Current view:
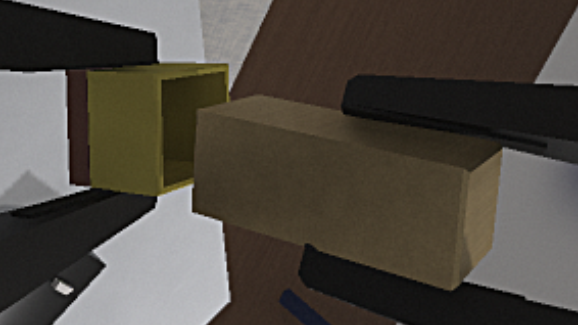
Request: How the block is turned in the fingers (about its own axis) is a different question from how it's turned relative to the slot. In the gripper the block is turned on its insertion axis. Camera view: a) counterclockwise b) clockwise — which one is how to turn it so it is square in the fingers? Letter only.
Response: b

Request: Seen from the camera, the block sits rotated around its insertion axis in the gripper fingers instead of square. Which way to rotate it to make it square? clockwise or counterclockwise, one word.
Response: clockwise

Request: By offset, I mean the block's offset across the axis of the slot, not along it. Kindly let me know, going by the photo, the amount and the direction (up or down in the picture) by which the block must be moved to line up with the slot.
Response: Up, 4.3 mm

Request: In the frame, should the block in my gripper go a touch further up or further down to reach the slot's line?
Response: up

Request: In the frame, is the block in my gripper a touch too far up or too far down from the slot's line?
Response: down

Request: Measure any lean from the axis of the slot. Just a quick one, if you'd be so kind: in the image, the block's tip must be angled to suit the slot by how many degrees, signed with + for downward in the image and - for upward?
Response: +7°

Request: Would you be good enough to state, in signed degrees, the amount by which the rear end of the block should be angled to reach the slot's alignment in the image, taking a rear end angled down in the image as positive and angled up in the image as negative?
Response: -7°

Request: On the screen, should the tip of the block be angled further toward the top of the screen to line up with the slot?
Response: No

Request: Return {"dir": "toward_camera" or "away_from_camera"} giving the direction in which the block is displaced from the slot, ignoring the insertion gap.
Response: {"dir": "away_from_camera"}

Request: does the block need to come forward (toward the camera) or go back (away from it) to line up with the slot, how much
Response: forward, 1.2 mm

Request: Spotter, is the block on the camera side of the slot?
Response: No
